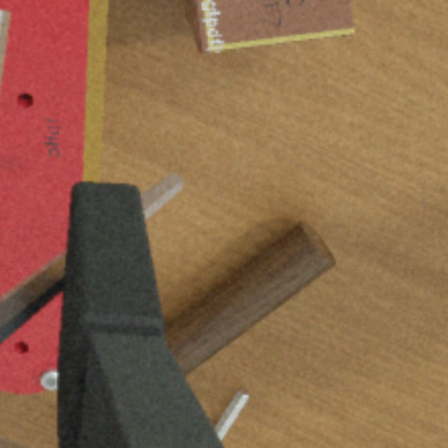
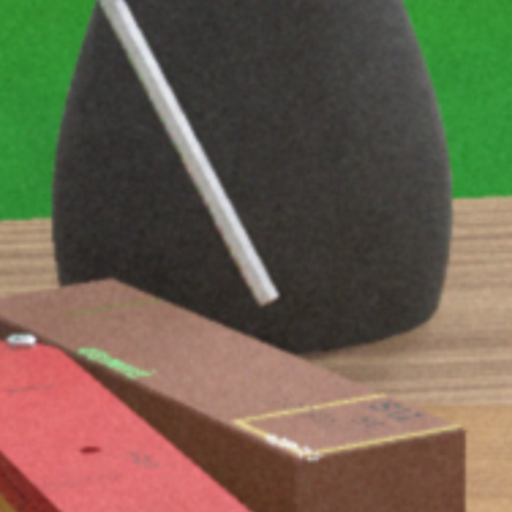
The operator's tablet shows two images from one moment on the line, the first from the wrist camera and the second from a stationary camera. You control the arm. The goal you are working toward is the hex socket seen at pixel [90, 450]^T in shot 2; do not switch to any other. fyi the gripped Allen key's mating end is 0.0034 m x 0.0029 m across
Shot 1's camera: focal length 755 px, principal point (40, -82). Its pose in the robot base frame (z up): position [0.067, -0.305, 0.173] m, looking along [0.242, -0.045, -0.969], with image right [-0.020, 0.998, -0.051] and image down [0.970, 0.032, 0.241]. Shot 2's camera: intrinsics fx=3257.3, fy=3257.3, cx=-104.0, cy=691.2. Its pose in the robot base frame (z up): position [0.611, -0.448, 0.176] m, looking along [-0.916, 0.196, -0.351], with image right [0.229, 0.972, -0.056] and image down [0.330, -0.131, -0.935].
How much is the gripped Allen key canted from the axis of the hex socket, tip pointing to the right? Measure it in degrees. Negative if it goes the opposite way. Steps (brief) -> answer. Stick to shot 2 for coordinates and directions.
Tip at (269, 302)
30 mm back along its center line: (178, 128)
If it were straight, that would be at (266, 107)
The difference has a component of 87.5 px to the left
At about 6.6 px/mm, that's 87.5 / 6.6 = 13.3 mm
Its tail end leans asin(13.3 / 30) = 26° that way, so its tip points to the right
Final answer: 26

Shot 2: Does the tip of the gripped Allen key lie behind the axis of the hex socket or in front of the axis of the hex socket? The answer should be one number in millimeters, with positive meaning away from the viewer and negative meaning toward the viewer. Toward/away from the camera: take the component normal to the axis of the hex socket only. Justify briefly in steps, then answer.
Shot 2: tip at (269, 302), hex socket at (90, 450)
Shot 1: tip at (175, 181), hex socket at (25, 100)
Let g be the gap along the axis, d the offset away from shot 2's camera, and s the offset to the right in shot 2
s ≈ 28.2 mm
In shot 2 it looks 21.6 mm out along the axis: 0.96 g + 0.28 d - 0.01 s = 21.6
In shot 1 it looks 10.0 mm out along the axis: 0.47 g - 0.87 d + 0.16 s = 10.0
Solving: g = 21.3 mm, d = 5.2 mm
Final answer: 5.2

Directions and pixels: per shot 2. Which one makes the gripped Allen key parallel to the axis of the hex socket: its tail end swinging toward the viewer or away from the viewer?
Toward

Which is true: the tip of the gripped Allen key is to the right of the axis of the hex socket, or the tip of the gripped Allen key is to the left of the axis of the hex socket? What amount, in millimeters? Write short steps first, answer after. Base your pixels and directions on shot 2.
Tip at (269, 302), hex socket at (90, 450)
Gap along the axis ≈ 21.3 mm
Pushed straight in, it lands at (271, 434)
Its miss has a component of 181.2 px to the right
Scale that way ≈ 6.43 px/mm
Offset = 181.2 / 6.43 = 28.2 mm
Final answer: Right, 28.2 mm

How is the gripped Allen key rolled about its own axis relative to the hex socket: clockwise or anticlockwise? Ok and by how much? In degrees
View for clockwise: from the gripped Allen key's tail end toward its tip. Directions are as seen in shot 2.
Unclear from this view: probably between 16 degrees clockwise and 17 degrees anticlockwise. A closer look or another angle would help.
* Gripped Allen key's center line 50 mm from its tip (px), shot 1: (78, 258)
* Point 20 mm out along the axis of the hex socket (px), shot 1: (17, 152)
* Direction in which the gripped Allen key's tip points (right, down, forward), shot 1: [0.39, 0.14, 0.91]
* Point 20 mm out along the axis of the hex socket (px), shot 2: (85, 325)
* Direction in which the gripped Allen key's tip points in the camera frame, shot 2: [0.47, 0.88, 0.06]
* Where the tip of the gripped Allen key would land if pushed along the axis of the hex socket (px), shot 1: (162, 122)

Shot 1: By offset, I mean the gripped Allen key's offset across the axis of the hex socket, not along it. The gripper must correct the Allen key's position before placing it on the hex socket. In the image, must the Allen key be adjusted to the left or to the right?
To the left
